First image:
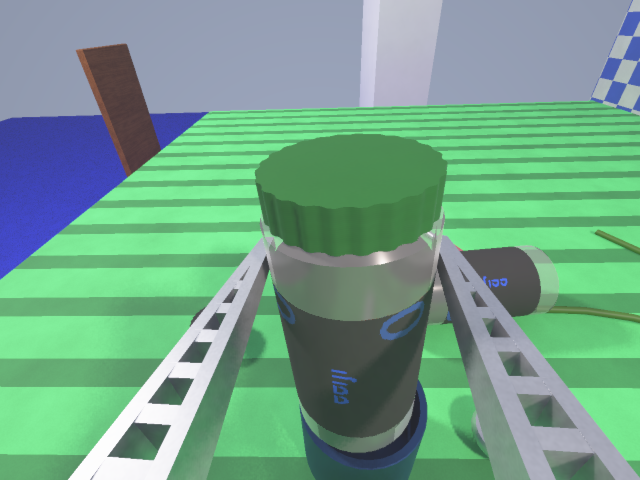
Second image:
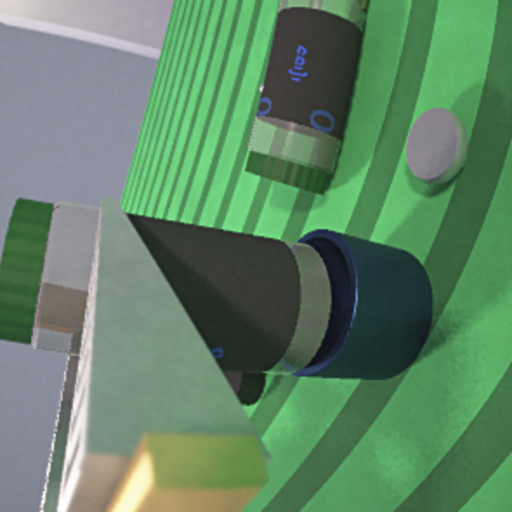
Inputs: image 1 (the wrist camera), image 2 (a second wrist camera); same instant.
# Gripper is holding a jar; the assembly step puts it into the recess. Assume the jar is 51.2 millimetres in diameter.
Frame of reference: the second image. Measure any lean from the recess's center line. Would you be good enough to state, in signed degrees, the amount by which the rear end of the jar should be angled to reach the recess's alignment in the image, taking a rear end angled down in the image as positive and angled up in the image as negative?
-3°
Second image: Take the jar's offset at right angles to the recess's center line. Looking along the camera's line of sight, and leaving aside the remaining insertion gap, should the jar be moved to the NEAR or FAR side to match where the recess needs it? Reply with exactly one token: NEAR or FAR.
NEAR
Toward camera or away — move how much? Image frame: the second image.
0.9 mm toward the camera.
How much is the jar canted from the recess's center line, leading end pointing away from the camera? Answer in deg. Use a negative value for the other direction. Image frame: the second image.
-1
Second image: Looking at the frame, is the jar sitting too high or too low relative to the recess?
Too low
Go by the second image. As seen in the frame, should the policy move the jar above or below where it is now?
Above
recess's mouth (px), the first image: (362, 396)
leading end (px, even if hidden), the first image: (355, 391)
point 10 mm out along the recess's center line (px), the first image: (363, 384)
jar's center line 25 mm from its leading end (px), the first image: (354, 358)
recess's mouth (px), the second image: (307, 302)
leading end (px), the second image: (294, 308)
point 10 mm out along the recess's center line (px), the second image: (287, 298)
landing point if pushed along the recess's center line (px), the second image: (304, 310)
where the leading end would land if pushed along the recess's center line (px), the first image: (354, 397)
